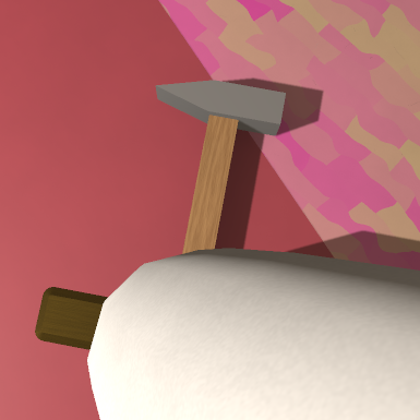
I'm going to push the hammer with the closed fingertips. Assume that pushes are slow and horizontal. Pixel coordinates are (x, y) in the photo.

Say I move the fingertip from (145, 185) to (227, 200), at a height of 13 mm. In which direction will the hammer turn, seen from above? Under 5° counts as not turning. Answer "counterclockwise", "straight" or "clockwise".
counterclockwise
